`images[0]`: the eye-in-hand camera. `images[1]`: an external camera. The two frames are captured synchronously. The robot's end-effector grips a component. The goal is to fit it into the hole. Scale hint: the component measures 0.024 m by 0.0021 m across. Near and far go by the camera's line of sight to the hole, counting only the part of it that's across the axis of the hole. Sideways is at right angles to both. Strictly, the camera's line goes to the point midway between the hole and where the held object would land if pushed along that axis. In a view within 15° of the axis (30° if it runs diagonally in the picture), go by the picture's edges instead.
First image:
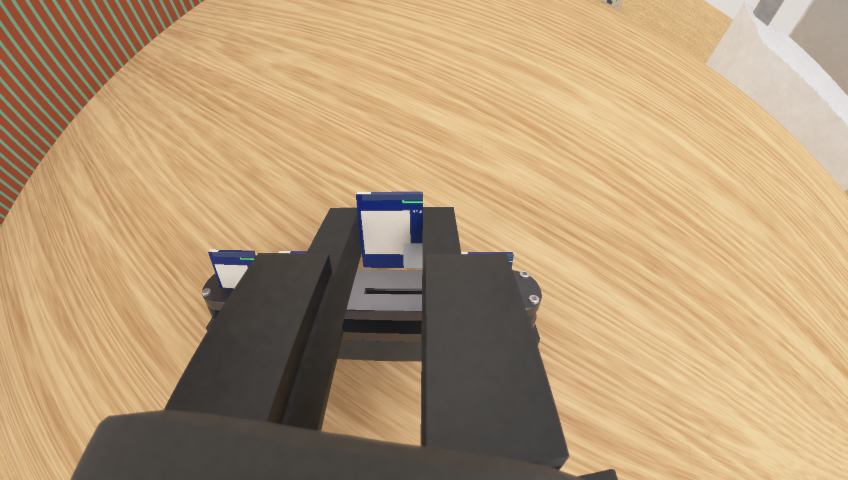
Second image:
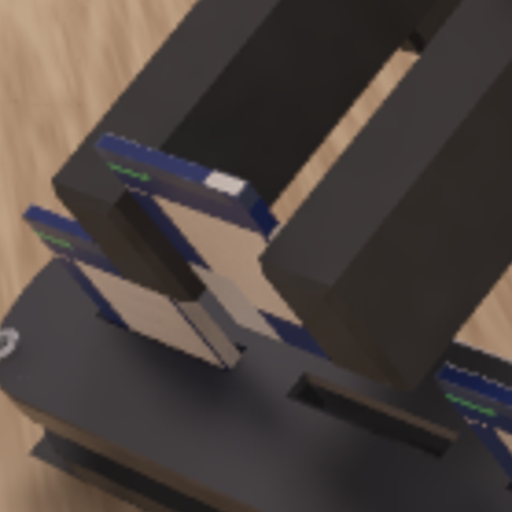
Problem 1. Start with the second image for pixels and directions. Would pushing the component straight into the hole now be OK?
Yes. It's lined up and straight, so slide it straight in.
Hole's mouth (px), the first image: (394, 291)
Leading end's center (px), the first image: (393, 266)
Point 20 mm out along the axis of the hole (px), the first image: (392, 251)
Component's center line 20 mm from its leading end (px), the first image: (390, 222)
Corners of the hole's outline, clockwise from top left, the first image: (366, 289), (423, 289), (423, 293), (365, 292)
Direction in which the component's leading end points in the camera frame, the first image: [0.00, 0.86, 0.50]
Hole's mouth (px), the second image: (369, 415)
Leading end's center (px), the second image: (315, 346)
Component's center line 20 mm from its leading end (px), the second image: (225, 233)
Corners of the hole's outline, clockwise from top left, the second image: (305, 377), (451, 437), (438, 454), (292, 393)
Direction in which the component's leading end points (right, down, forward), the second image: [0.56, 0.60, 0.57]
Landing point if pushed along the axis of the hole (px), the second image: (369, 415)
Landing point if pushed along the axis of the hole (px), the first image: (394, 291)
